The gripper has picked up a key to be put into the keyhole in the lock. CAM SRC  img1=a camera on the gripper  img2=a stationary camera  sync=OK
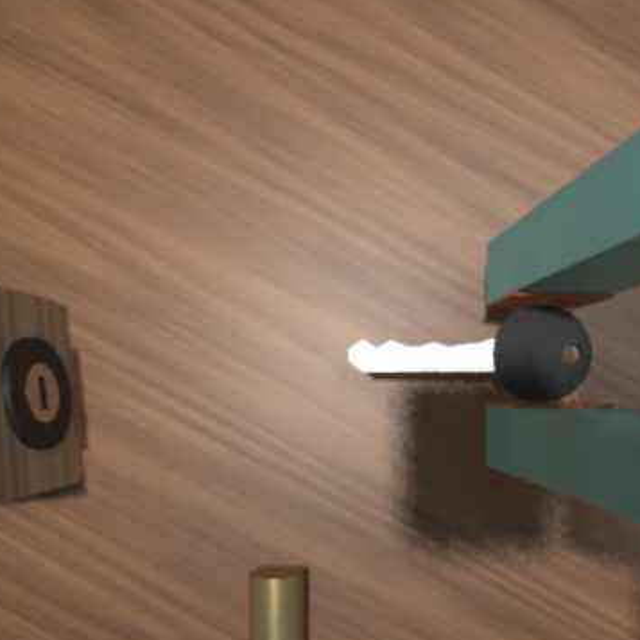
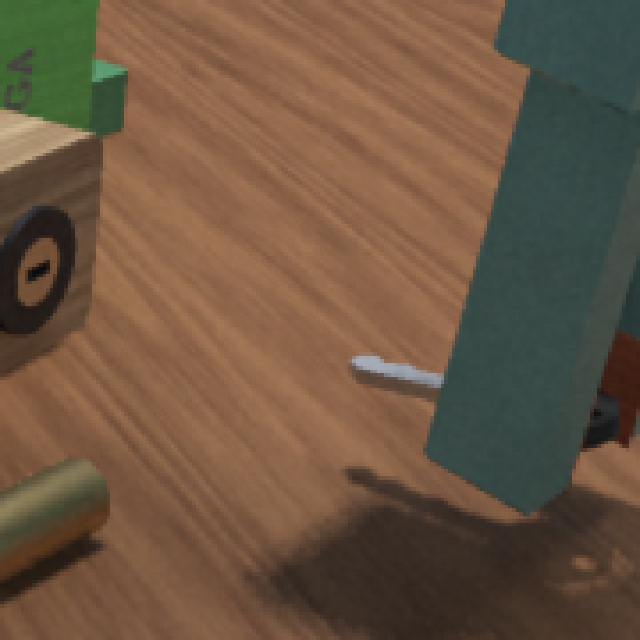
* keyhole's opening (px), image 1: [43, 392]
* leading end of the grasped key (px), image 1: [350, 355]
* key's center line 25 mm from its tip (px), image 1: [465, 354]
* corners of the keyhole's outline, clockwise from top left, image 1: [37, 376], [45, 376], [48, 409], [41, 409]
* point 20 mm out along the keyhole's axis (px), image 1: [134, 382]
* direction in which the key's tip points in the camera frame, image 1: [-0.99, 0.00, 0.10]
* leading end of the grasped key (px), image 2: [354, 365]
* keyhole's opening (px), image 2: [37, 271]
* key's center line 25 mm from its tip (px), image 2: [475, 395]
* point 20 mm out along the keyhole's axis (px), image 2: [126, 298]
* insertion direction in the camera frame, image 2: [-0.90, -0.17, 0.41]
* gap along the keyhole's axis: 68 mm
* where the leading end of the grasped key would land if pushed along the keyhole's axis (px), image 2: [40, 270]
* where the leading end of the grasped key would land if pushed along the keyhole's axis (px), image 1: [42, 389]

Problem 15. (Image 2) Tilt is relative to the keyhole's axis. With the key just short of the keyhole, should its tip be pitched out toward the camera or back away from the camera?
Out toward the camera

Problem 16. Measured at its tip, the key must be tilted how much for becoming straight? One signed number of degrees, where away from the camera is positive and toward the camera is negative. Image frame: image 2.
-8°

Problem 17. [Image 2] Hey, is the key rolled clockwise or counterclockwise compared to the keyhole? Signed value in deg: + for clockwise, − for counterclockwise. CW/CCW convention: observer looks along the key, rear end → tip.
0

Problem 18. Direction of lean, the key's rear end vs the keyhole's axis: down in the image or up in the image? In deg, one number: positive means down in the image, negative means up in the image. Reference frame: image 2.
-2

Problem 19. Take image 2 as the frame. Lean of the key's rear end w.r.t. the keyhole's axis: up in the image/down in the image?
up

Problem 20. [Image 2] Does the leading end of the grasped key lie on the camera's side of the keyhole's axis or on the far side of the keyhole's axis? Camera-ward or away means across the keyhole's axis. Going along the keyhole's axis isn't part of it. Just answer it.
far side

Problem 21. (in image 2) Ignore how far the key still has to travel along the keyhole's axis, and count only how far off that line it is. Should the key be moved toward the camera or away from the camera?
toward the camera
